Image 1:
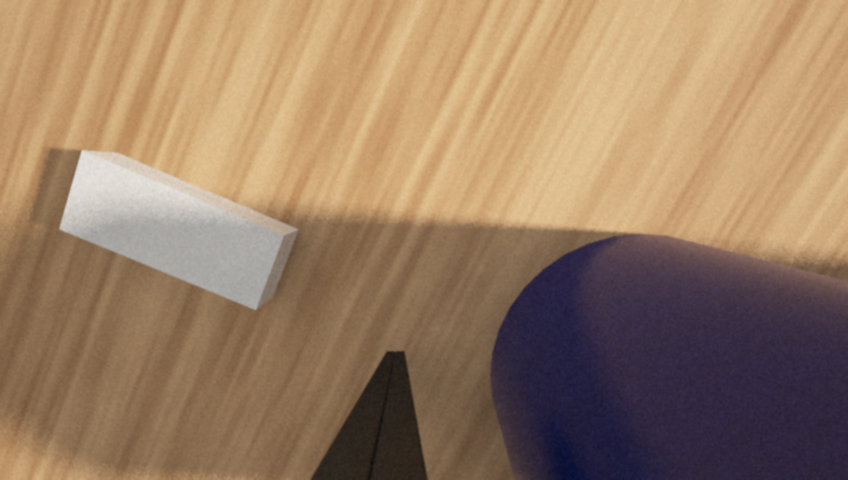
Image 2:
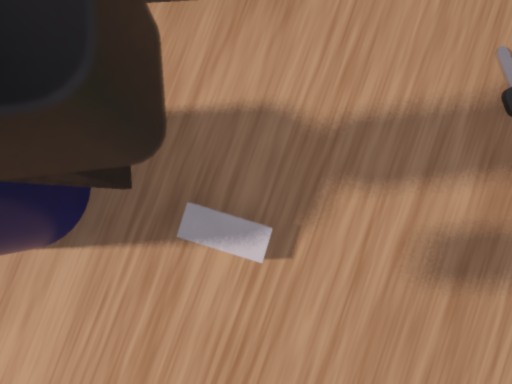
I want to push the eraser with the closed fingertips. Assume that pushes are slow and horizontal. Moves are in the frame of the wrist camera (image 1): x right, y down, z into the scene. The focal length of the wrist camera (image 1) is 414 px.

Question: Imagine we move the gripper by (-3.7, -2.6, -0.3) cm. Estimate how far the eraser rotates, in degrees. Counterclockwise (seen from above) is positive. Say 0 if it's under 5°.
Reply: 0

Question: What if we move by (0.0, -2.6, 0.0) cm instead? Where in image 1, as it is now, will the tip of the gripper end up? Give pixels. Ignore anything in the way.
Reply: (396, 280)

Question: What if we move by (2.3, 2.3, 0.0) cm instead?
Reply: (481, 454)
